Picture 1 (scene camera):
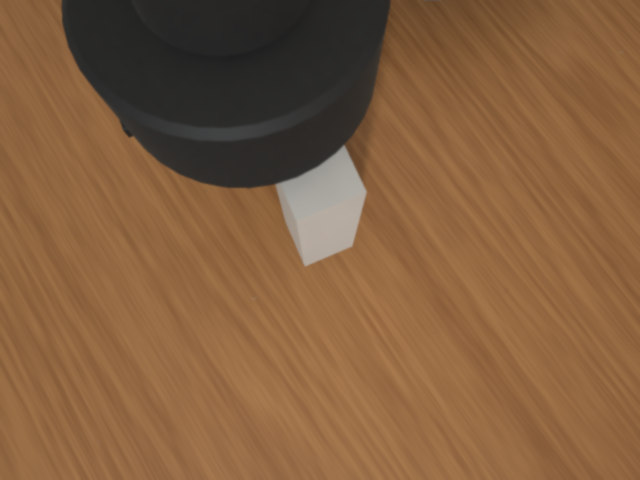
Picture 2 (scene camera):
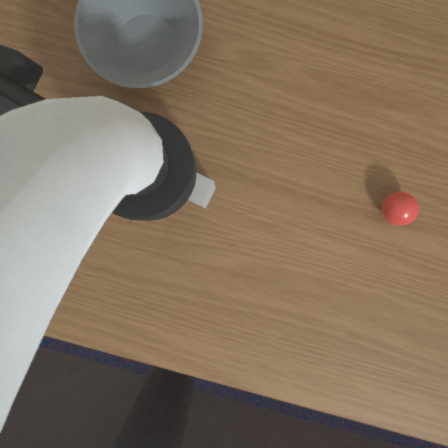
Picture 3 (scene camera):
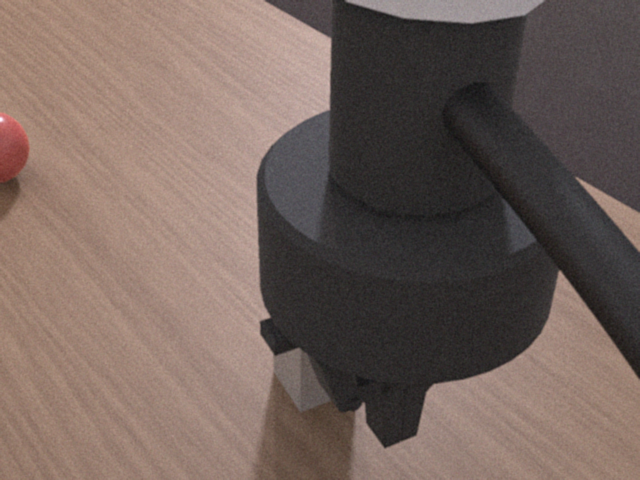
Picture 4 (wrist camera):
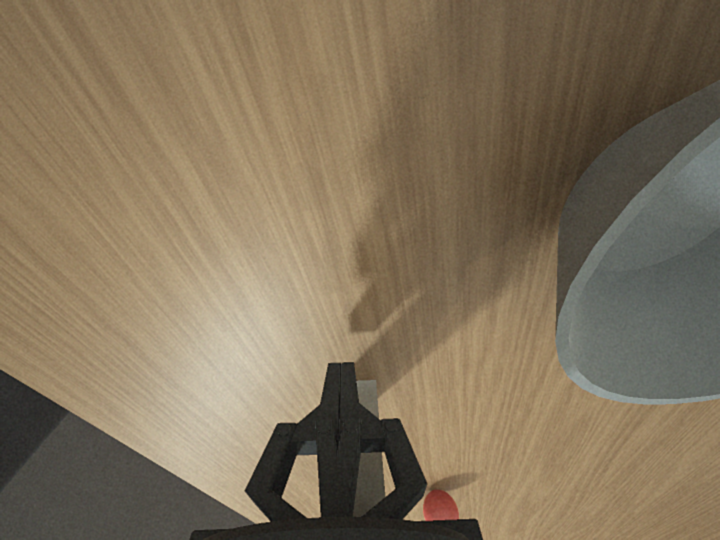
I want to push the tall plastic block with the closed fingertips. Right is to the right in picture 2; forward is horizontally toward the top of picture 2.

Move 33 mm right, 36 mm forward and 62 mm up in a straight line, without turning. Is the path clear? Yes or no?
Yes
